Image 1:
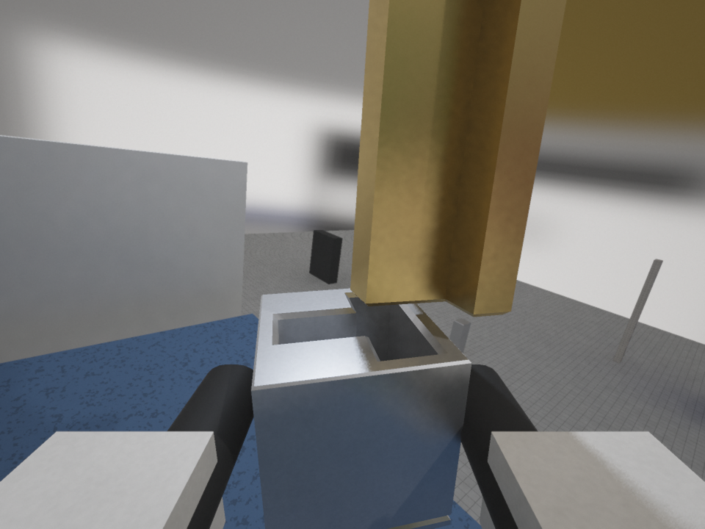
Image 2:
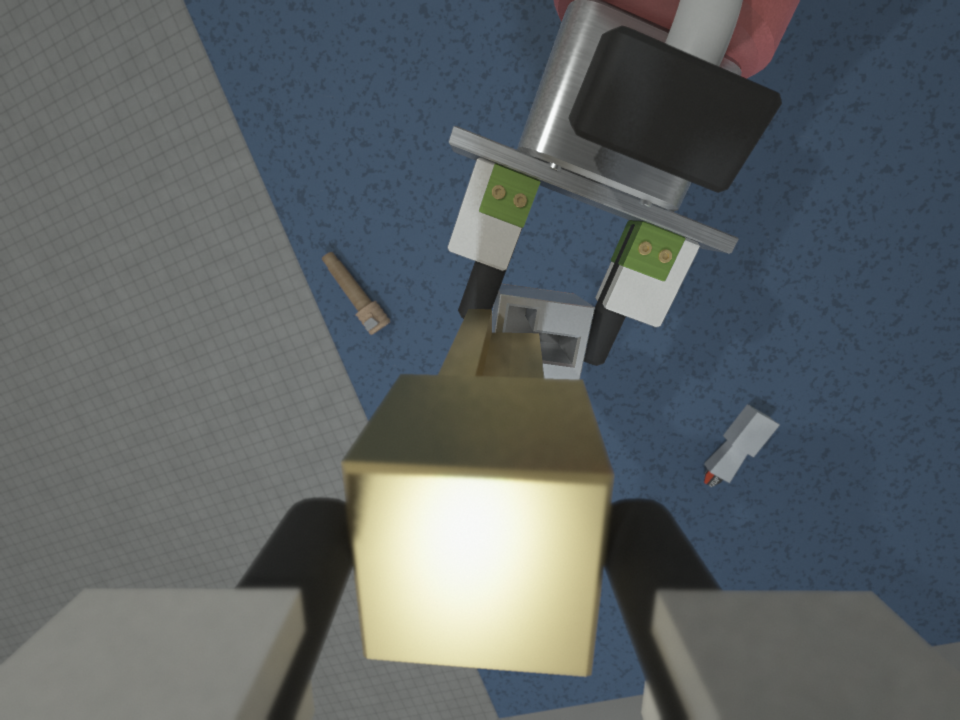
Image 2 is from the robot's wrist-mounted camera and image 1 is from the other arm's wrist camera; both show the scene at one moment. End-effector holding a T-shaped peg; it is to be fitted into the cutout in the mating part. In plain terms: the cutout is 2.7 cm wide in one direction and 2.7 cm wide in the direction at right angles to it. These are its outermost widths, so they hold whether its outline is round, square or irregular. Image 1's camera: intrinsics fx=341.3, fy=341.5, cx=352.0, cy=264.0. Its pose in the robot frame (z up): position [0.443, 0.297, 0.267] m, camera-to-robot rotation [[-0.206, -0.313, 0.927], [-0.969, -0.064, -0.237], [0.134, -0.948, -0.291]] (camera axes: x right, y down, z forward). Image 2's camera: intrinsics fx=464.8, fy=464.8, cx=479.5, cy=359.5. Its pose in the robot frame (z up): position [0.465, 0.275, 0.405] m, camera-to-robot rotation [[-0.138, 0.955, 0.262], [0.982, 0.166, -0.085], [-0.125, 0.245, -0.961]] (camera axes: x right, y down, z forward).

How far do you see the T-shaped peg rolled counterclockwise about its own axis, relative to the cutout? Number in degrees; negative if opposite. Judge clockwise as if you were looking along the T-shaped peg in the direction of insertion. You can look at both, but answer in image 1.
8
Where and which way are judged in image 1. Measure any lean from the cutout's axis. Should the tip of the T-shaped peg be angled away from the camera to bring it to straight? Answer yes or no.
yes
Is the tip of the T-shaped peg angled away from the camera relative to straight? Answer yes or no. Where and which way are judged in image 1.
no
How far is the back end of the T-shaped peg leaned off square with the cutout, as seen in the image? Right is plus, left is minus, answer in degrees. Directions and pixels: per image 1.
3°
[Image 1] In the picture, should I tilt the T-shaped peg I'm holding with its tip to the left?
No
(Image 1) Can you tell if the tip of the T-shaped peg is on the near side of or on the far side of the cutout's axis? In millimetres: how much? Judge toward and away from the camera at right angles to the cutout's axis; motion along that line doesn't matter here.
4 mm to the far side
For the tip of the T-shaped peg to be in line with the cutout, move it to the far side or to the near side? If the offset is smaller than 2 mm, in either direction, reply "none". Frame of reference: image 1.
near side
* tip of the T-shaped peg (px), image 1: [415, 297]
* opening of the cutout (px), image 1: [347, 321]
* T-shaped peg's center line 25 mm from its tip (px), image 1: [429, 169]
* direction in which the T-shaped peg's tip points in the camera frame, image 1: [-0.06, 0.97, 0.22]
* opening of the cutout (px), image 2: [539, 346]
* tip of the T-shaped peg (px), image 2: [503, 342]
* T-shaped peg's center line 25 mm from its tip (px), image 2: [500, 367]
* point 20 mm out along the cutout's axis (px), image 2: [547, 361]
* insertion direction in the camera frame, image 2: [0.00, -0.27, 0.96]
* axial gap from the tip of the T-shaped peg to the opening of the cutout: 4 mm
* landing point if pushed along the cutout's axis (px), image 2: [502, 340]
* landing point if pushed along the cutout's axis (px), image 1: [413, 316]
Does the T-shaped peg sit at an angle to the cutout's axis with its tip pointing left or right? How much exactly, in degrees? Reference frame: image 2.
5 deg right
